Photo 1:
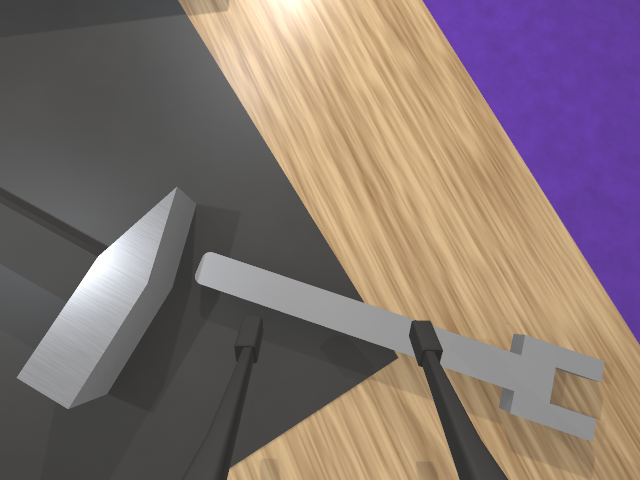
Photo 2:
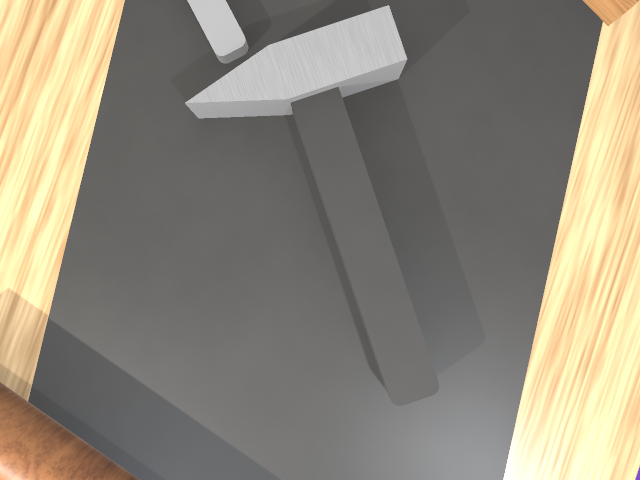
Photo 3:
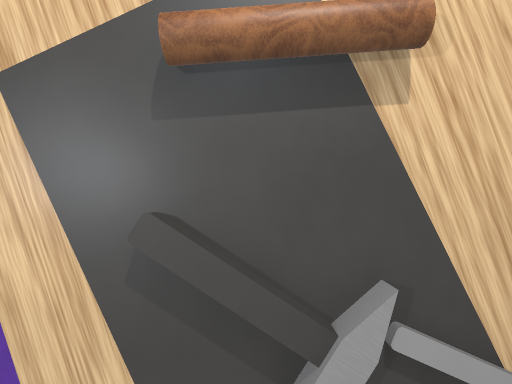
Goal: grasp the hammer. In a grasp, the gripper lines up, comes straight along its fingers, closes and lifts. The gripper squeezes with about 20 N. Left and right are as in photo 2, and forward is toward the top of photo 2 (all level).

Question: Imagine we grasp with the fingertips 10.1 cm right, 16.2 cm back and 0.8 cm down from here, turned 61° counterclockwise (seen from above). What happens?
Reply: The fingers miss it, and close on air.
